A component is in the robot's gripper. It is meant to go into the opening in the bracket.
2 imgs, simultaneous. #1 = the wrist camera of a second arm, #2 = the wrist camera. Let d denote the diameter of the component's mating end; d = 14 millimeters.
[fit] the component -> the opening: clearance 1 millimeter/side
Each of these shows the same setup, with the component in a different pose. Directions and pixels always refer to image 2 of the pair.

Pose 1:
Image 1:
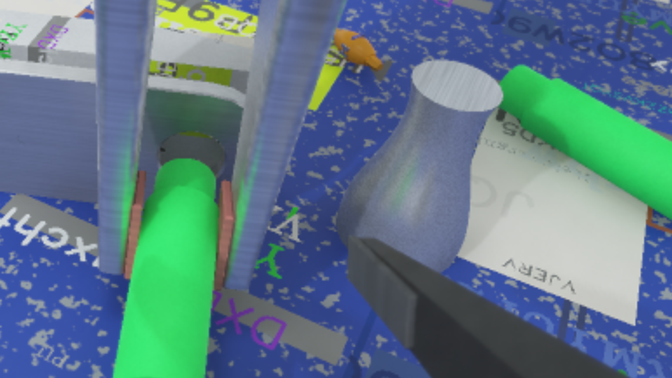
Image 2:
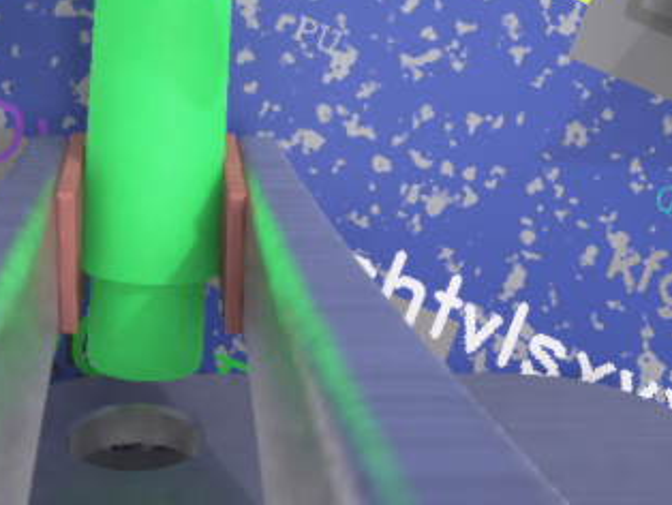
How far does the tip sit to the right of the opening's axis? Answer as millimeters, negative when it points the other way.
1
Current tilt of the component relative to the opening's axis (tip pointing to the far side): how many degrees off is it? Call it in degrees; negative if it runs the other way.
-3
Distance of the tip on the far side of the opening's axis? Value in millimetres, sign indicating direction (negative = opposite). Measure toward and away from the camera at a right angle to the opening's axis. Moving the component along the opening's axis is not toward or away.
-2
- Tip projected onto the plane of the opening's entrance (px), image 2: (143, 440)

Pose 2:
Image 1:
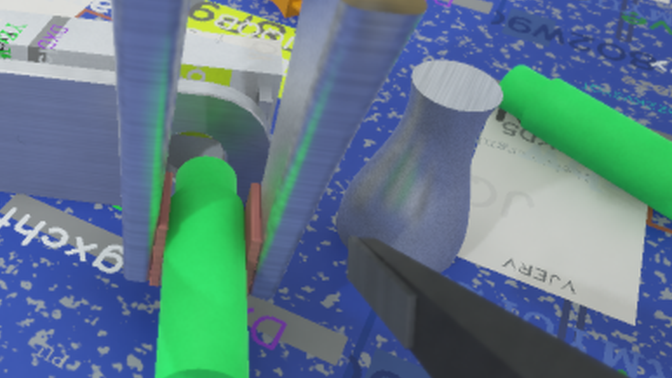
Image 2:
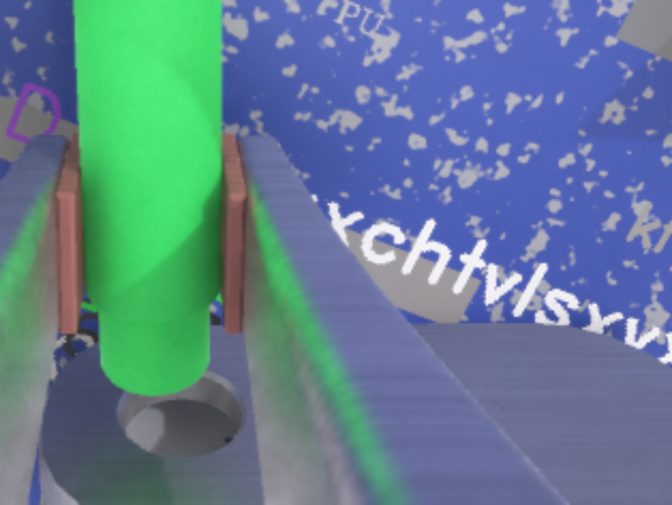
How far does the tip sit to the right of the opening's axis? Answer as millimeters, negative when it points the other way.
-3
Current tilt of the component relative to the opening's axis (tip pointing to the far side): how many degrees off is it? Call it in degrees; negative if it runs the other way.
0
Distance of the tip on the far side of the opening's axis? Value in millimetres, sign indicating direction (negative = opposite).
-3
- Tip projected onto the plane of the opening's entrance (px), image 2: (155, 423)
